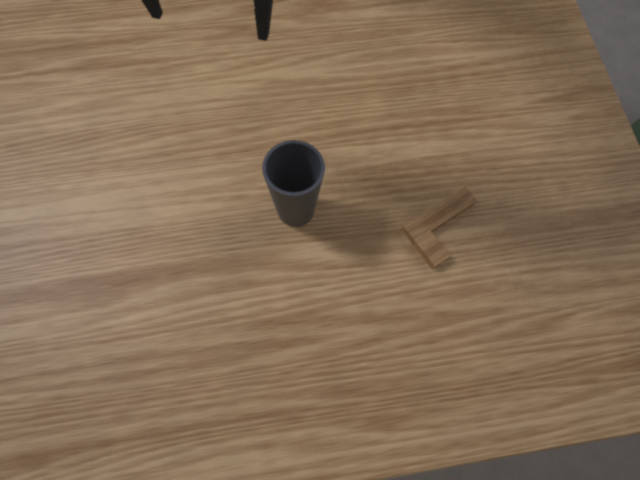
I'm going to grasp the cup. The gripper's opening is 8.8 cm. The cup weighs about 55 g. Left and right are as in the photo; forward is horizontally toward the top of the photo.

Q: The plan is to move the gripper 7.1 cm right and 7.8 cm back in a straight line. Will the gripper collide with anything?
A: No.
